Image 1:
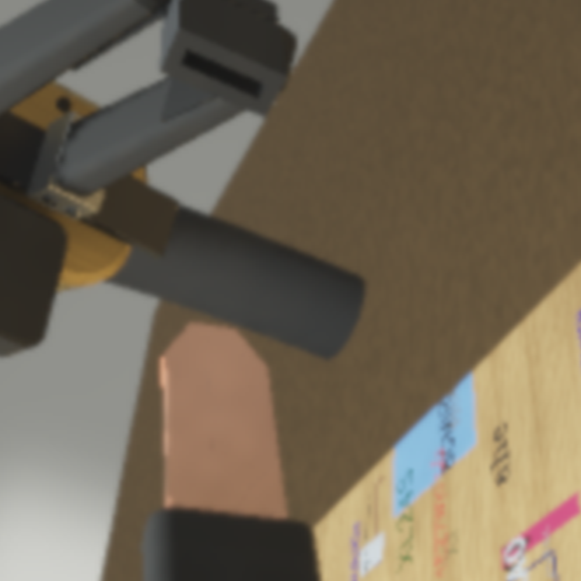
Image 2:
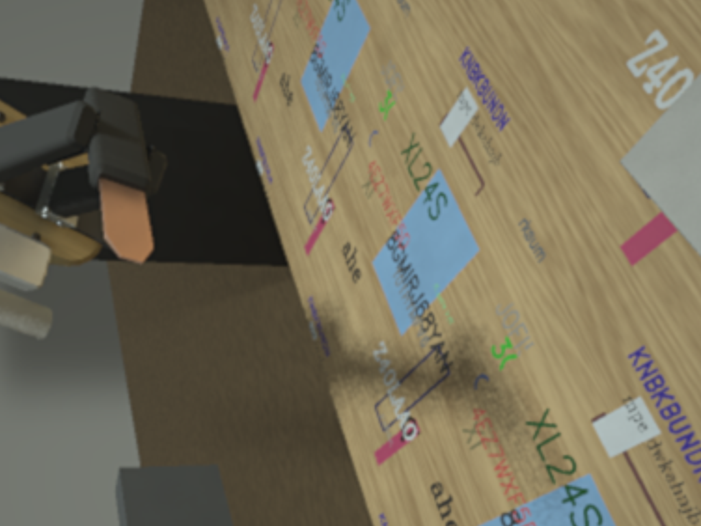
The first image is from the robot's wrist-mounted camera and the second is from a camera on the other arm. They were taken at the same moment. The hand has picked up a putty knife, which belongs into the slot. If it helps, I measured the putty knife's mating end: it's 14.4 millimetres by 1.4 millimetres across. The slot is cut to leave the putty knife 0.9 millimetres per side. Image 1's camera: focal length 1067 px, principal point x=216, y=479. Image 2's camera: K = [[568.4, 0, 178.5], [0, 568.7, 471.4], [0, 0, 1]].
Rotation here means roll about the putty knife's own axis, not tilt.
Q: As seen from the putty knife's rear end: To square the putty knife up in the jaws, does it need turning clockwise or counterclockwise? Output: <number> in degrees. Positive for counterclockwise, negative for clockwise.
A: 14
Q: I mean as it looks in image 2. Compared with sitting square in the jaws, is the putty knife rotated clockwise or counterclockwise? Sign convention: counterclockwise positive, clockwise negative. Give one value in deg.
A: 14
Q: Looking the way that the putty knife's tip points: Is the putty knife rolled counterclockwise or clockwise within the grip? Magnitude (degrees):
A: clockwise, 14°
